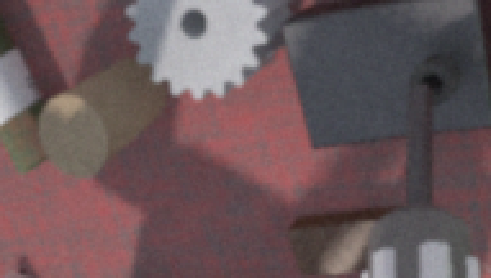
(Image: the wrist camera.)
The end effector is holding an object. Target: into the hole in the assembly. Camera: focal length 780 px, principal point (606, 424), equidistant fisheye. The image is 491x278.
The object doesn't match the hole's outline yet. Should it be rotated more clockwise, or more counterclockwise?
It should be rotated more counterclockwise.
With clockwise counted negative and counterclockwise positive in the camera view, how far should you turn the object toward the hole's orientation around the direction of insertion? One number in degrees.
+9.4°
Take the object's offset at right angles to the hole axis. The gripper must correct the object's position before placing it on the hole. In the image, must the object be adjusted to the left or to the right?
To the right
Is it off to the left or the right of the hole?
left
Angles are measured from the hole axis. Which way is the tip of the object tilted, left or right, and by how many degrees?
Left, 8.1 degrees
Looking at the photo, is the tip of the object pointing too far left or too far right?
It's pointing too far left.
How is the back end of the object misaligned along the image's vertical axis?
Tilted down
